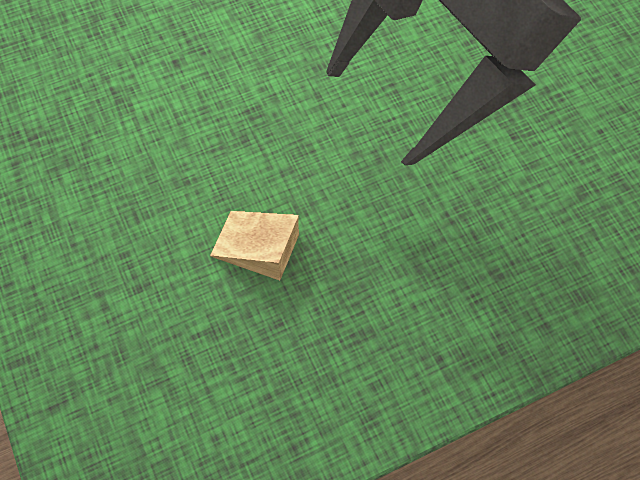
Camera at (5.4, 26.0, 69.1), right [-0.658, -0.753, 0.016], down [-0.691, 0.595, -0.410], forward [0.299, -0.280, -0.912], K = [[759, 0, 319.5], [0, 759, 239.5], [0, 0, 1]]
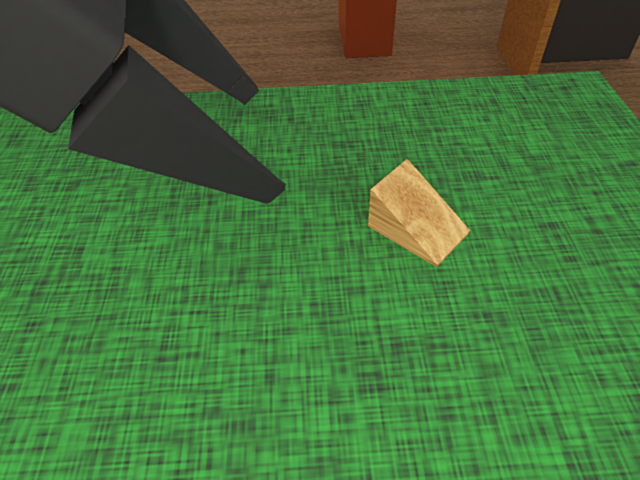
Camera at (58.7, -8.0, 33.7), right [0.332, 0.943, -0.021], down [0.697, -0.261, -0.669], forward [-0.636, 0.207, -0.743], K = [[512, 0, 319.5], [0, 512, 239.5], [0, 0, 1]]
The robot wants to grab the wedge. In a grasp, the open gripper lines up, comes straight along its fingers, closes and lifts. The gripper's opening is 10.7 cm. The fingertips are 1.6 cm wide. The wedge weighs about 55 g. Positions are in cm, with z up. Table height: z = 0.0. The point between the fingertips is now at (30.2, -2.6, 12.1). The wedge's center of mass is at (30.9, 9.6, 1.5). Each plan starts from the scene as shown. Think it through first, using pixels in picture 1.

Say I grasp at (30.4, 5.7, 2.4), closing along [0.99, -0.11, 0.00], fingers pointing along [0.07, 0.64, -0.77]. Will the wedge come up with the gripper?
Open fingertips: (267, 178) and (328, 260)
Their height above the table: 2.4 cm
Way in: clear.
The fingers overlap it by 0.5 cm from their tips.
They meet a corner or a slope.
That's too steep for friction to hold.
Answer: No

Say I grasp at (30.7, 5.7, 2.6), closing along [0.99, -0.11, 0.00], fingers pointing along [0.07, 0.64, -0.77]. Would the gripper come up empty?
Open fingertips: (265, 176) and (327, 257)
Their height above the table: 2.6 cm
Way in: clear.
The fingers overlap it by 0.6 cm from their tips.
They meet a corner or a slope.
That's too steep for friction to hold.
Answer: Yes.

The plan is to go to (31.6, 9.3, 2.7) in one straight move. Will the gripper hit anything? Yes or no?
Path of the gripper's tip: (368, 118) to (260, 231)
Height above the table: 12.1 cm to 2.7 cm
Nothing is in the way.
Answer: No
